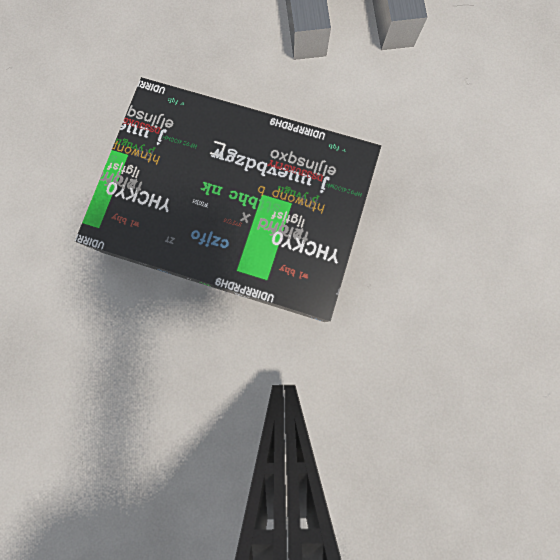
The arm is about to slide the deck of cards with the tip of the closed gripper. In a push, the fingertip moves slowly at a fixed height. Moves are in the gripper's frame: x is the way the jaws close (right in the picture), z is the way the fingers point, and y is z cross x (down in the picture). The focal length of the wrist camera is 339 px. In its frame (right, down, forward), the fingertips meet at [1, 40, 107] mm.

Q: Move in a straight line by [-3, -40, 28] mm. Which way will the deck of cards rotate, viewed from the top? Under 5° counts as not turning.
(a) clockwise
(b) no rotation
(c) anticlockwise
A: c

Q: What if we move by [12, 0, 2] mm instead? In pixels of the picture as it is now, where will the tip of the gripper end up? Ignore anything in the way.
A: [321, 398]
